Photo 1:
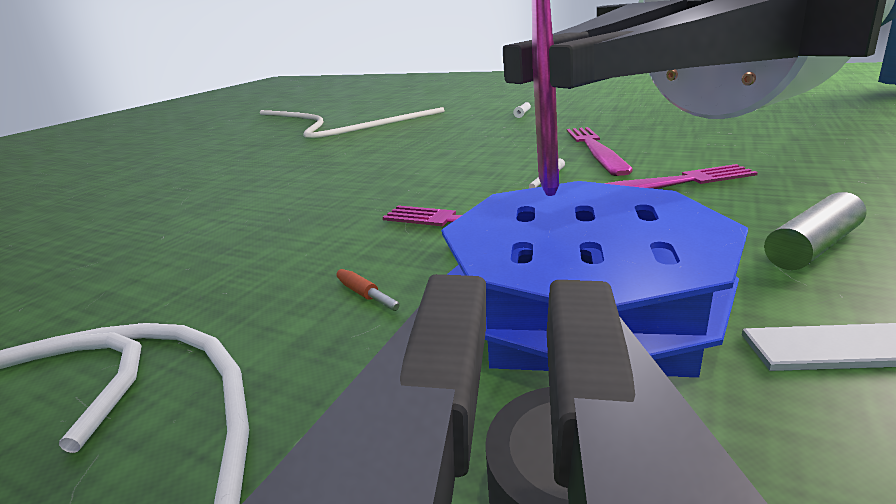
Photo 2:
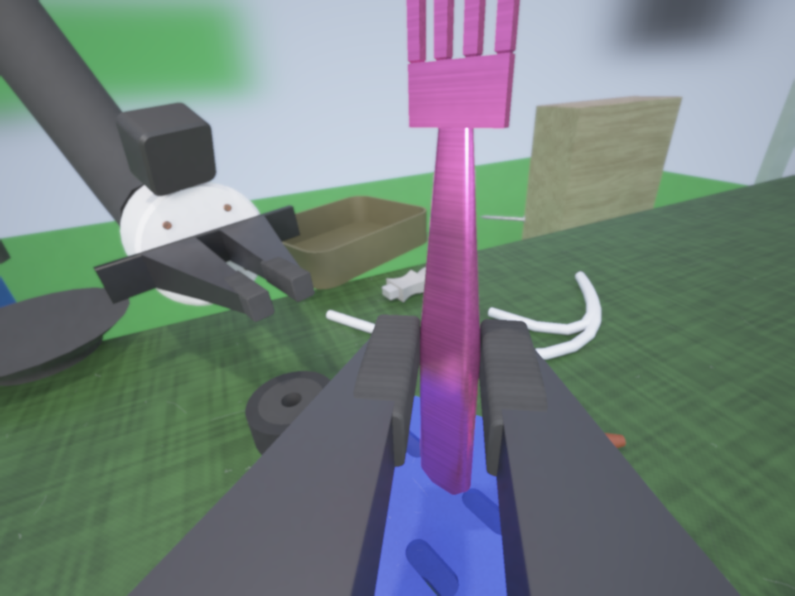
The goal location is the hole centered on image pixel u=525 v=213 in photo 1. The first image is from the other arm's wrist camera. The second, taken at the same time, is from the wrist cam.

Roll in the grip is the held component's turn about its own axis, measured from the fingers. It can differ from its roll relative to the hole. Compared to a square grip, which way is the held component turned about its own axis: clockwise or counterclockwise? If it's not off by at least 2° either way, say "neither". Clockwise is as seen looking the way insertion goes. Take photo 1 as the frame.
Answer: Clockwise
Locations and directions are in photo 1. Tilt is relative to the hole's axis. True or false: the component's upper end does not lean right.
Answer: true
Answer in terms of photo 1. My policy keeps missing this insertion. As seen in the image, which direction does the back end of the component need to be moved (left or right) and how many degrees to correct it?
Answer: Right, 3 degrees
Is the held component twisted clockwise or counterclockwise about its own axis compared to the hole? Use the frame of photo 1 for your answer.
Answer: Counterclockwise
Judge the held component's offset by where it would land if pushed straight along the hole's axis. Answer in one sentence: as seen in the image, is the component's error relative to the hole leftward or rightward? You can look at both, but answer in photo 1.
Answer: Its error is rightward.
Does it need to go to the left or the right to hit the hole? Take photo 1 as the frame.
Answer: left
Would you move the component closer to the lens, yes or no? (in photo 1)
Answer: No
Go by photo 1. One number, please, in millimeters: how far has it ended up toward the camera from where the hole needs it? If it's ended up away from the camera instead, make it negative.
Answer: +8.2 mm
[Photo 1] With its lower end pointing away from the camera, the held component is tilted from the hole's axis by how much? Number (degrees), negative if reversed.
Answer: 1
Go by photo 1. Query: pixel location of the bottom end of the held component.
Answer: (549,191)
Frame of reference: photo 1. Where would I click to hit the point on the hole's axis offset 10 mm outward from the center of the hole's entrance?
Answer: (525,189)
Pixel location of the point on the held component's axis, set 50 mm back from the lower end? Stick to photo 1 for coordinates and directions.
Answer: (542,43)
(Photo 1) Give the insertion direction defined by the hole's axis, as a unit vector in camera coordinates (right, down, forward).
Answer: [0.08, 0.90, 0.43]
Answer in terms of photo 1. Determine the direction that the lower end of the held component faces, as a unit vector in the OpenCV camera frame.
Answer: [0.13, 0.89, 0.45]
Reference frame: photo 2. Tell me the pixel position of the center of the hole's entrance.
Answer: (486,510)
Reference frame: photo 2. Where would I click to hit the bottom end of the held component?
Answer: (444,483)
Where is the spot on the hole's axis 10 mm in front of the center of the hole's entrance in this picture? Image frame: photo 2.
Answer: (488,488)
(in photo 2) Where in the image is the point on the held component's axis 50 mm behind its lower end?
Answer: (449,324)
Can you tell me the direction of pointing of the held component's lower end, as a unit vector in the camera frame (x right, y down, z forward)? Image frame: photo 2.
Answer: [0.03, 0.89, 0.45]
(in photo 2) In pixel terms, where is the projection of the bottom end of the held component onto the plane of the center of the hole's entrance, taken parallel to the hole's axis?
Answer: (444,510)
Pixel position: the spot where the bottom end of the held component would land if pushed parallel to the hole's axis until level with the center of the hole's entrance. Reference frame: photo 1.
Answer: (548,221)
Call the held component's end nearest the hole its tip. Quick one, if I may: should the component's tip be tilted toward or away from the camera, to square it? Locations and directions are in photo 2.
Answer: Away
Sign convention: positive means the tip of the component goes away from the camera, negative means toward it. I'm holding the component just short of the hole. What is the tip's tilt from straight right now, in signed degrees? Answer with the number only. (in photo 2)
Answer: -3
